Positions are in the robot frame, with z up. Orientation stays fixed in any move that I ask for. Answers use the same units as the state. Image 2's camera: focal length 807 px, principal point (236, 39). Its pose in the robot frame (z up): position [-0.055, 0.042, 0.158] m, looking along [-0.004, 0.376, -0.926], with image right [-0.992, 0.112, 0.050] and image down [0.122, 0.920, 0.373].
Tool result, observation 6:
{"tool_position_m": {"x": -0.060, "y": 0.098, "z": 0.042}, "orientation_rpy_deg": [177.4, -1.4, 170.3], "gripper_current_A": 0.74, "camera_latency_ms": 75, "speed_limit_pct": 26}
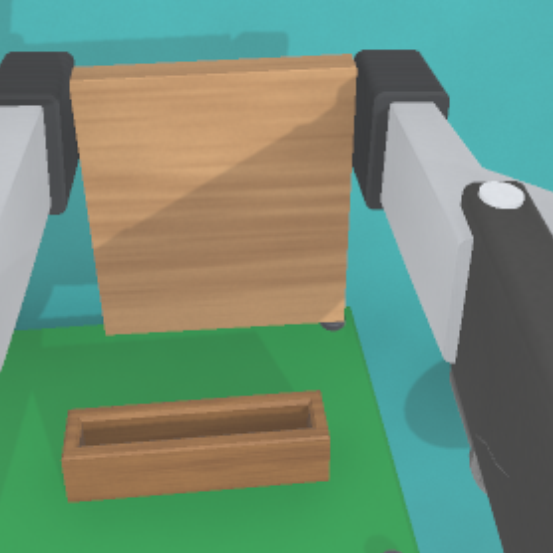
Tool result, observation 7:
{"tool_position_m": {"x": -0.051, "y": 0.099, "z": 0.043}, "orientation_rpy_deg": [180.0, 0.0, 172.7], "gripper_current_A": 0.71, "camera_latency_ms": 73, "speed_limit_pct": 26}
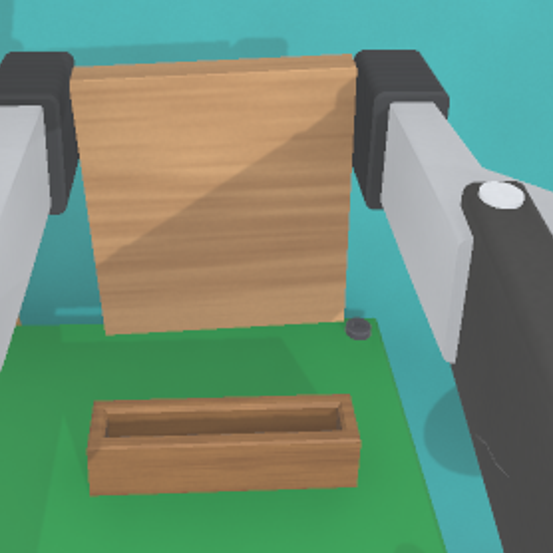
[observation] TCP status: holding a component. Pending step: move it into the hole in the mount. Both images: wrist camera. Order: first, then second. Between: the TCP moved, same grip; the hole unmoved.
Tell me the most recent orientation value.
[180.0, 0.0, 172.7]

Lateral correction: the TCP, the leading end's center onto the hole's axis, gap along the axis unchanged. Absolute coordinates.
{"x": -0.051, "y": 0.099, "z": 0.047}

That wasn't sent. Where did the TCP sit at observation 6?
{"x": -0.060, "y": 0.098, "z": 0.042}
